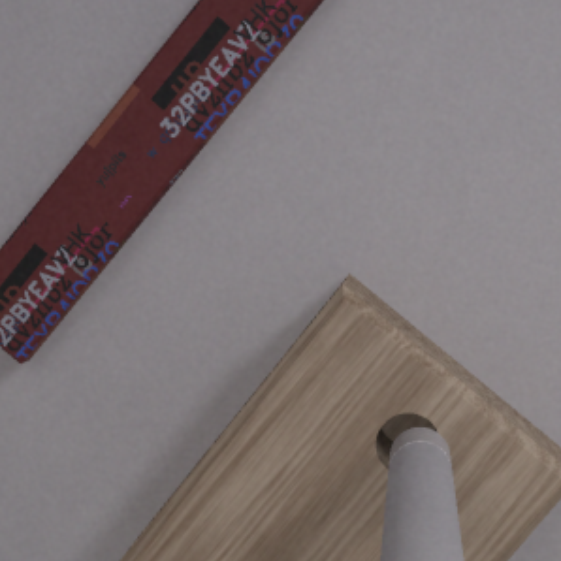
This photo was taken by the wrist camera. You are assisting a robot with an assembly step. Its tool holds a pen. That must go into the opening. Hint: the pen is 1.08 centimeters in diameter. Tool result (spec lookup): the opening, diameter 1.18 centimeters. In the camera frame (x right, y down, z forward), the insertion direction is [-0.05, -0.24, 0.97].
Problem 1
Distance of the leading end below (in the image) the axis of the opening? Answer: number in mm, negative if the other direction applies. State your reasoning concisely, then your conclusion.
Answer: Leading end at x=420, y=455, opening at x=408, y=444
Gap along the axis ≈ 6.0 mm
Pushed straight in, it lands at x=419, y=448
Its miss has a component of 3.9 px toward the bottom of the picture
Scale that way ≈ 5.36 px/mm
Offset = 3.9 / 5.36 = 0.7 mm
=> 0.7
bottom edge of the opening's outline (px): x=408, y=476
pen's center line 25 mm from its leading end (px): x=420, y=489
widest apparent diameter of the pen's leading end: 49 px
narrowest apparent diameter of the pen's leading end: 48 px
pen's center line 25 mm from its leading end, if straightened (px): x=421, y=489
